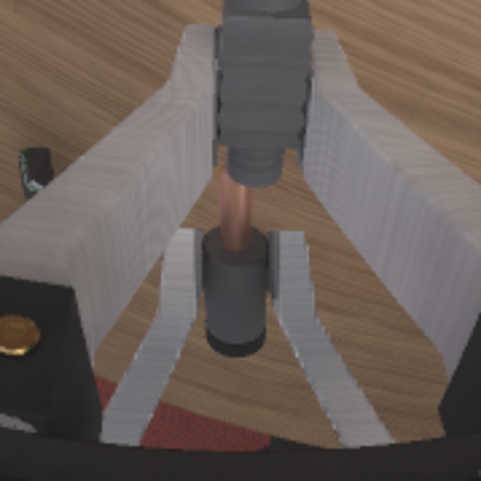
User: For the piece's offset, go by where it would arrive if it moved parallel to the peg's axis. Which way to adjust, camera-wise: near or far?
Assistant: Far.
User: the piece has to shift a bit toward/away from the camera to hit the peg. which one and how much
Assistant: away, 1.2 mm
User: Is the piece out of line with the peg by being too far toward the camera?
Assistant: Yes
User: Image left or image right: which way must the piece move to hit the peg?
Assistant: Image left
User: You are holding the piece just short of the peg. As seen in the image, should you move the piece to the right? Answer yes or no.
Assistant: No
